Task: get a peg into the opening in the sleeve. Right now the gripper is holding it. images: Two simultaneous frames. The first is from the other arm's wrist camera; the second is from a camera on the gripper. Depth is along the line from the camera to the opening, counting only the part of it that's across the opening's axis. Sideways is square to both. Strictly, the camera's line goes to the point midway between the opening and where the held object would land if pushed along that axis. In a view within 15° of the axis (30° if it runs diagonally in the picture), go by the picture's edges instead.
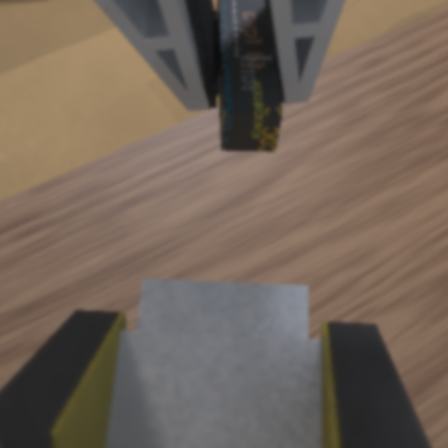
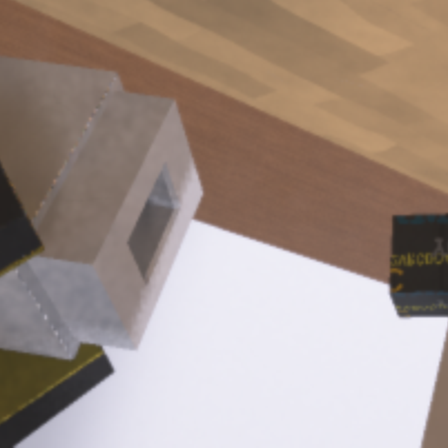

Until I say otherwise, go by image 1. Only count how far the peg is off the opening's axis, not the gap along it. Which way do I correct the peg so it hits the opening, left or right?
left

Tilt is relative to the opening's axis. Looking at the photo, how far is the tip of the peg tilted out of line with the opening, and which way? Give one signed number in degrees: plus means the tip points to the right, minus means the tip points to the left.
5°

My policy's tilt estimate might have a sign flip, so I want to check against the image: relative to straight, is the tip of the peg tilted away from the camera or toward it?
The tip is tilted toward the camera.

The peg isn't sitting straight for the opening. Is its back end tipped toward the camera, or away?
Away

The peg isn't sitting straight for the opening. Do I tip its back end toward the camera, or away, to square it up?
Toward
